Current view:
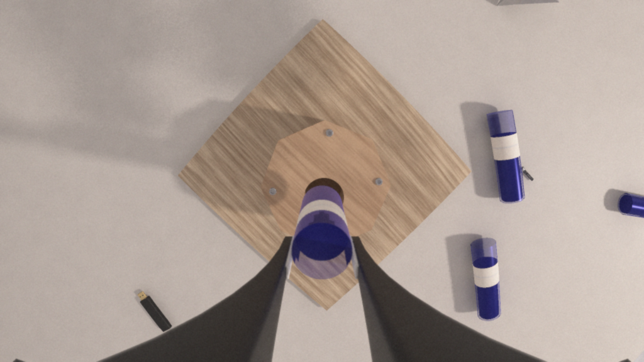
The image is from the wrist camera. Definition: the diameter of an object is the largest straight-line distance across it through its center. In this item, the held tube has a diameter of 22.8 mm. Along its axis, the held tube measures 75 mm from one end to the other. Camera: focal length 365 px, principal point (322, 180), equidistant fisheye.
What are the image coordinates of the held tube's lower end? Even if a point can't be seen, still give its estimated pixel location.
(321, 204)
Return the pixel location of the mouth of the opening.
(323, 197)
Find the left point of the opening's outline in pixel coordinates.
(303, 197)
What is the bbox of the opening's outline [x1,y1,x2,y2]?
[304, 177, 343, 216]
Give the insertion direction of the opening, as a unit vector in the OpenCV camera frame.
[0.00, -0.17, 0.99]
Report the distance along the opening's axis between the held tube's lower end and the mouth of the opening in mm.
Can't tell exactly from nearly end-on: about 10 to 34 mm. A look from the side would help.
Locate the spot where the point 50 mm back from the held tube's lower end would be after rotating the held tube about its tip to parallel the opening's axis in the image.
(321, 231)
